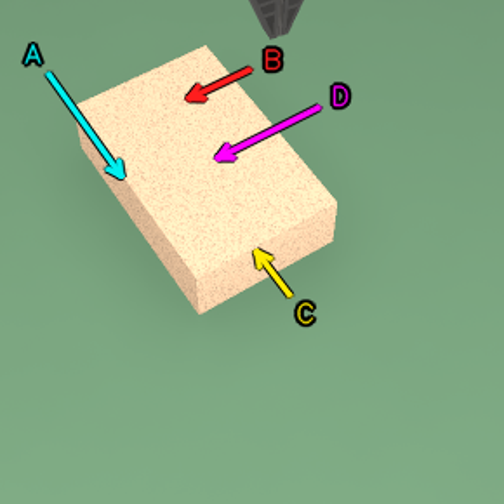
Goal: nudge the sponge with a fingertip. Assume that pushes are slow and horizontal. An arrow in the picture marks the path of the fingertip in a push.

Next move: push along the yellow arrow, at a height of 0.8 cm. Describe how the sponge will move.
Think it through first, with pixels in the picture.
The push goes from [289, 295] to [256, 251].
In the picture, it goes mostly up.
The center of mass is at [202, 173]. Projected to the push's height, it's at [203, 182].
The push's line passes through the center of mass.
Pushing up, through the center of mass, slides it with almost no turn.
Answer: It slides along with almost no turn.
